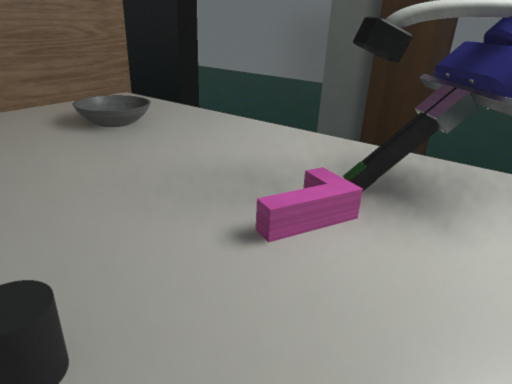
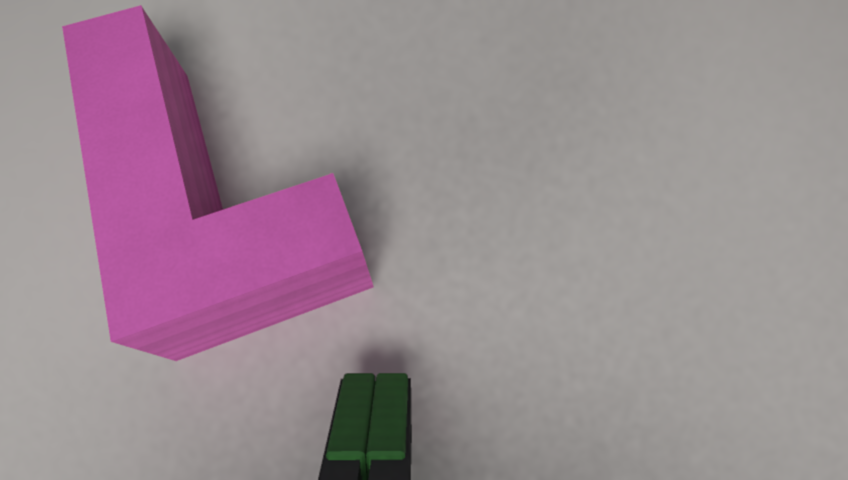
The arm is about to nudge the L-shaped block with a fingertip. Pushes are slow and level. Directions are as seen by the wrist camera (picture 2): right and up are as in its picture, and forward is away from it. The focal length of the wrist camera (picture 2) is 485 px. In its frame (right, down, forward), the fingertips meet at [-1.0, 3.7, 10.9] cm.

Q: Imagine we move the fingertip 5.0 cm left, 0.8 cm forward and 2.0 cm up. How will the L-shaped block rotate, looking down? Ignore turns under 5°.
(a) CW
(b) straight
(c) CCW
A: a
